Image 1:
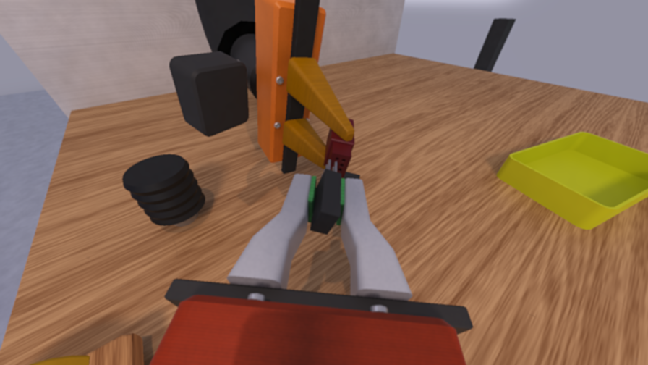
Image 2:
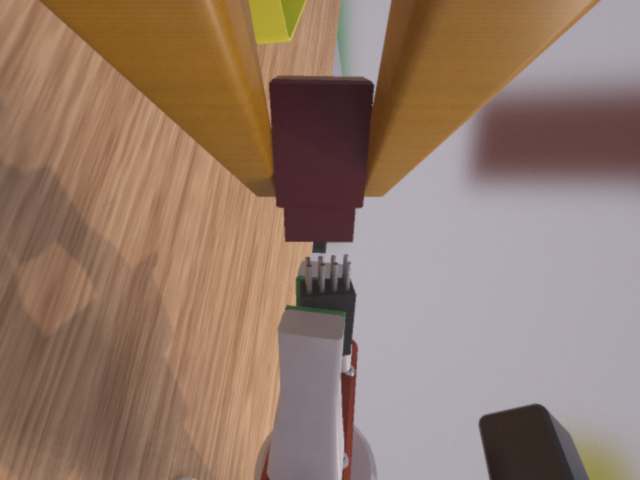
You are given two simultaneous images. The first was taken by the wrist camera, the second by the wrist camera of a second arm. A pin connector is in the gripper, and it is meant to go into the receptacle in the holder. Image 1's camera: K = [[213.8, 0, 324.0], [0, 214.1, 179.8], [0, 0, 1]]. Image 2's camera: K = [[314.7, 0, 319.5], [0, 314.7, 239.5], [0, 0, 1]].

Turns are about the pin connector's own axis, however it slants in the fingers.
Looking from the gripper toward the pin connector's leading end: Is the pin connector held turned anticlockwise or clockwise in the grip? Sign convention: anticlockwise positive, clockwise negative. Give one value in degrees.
-17
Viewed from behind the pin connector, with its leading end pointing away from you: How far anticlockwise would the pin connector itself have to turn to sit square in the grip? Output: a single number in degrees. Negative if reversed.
17
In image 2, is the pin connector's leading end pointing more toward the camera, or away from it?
Toward
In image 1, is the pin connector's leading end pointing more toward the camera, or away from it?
Away
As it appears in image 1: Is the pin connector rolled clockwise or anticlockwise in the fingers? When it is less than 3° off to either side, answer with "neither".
Clockwise
